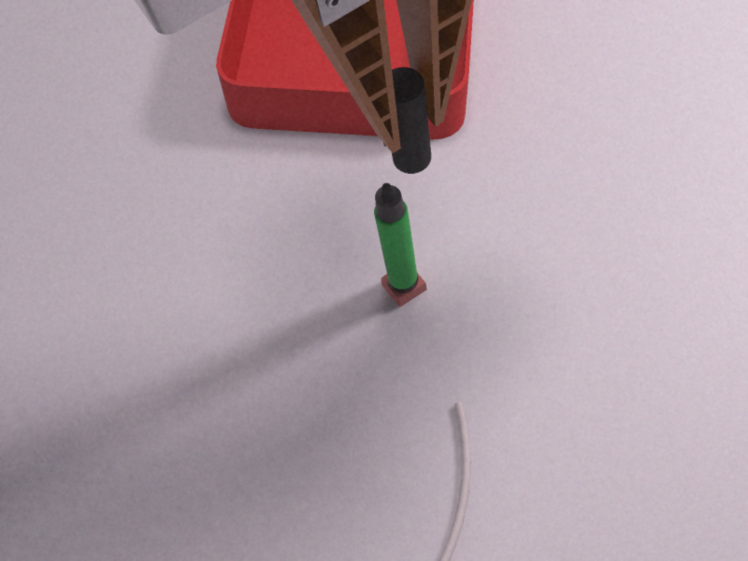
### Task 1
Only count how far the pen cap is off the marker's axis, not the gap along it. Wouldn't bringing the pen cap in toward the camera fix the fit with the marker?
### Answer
Yes
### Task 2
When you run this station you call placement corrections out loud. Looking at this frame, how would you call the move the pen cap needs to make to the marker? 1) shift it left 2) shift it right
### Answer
1
